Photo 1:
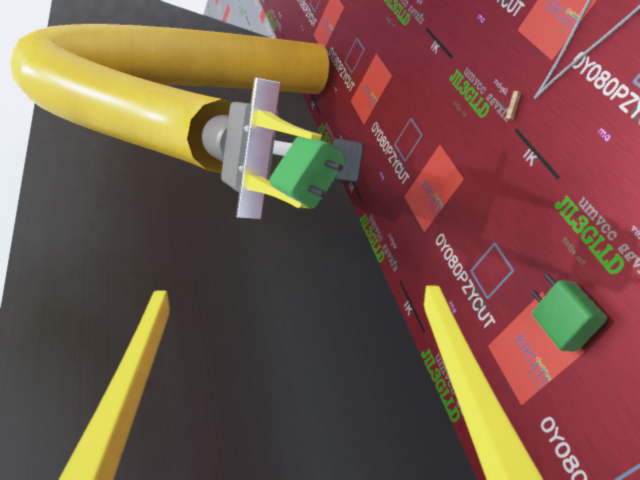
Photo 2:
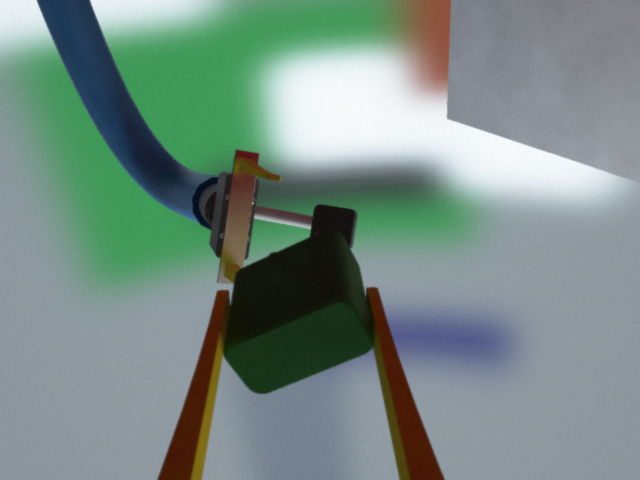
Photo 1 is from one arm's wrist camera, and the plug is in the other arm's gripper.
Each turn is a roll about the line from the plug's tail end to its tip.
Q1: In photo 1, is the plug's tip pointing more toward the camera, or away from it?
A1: toward
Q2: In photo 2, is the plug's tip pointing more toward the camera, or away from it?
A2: away
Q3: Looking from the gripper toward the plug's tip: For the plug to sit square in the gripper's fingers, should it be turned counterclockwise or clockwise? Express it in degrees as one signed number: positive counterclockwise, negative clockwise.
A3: -27
